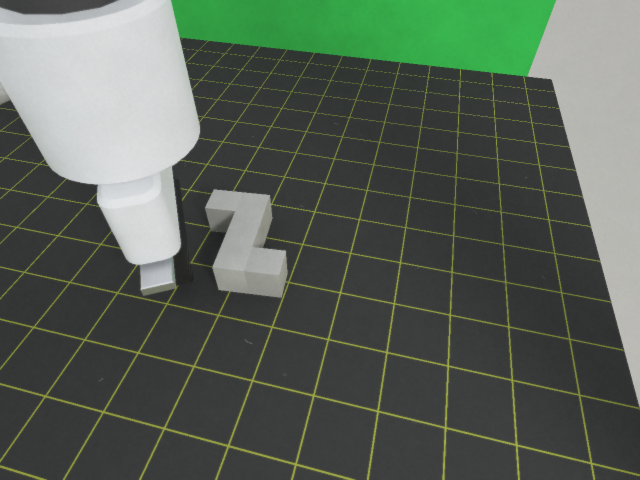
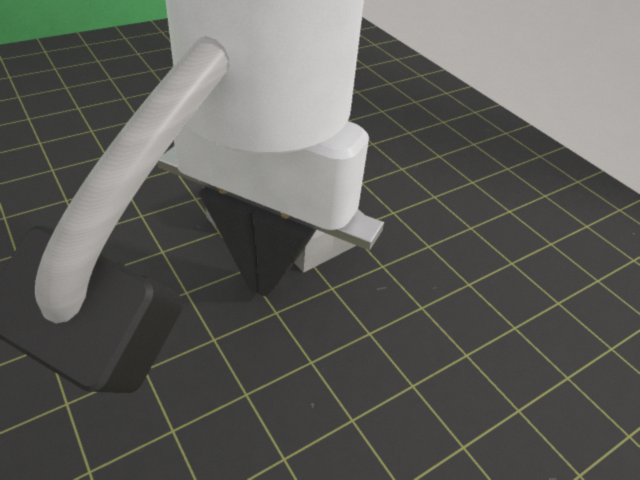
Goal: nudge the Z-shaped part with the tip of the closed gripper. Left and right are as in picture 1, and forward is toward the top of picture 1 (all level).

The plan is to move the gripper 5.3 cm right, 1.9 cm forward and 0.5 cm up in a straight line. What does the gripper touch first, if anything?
The Z-shaped part
